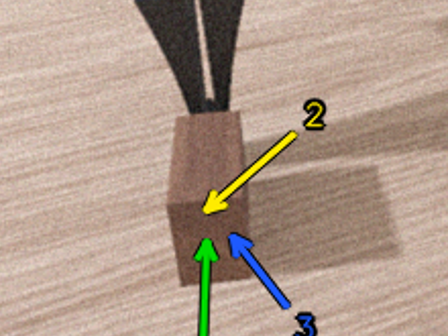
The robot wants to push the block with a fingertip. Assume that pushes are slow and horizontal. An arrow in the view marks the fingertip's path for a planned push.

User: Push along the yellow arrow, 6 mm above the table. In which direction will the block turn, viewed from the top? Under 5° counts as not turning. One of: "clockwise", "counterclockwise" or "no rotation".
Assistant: counterclockwise
